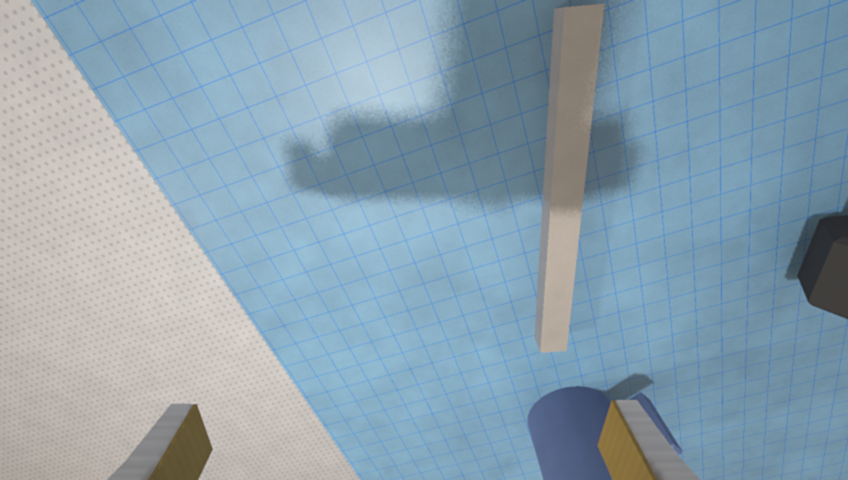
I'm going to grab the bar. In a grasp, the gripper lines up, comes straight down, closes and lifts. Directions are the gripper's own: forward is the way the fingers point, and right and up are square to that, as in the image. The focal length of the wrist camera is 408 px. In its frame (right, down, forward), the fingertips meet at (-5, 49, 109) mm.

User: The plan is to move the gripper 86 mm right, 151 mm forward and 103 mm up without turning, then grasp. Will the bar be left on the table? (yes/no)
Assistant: no
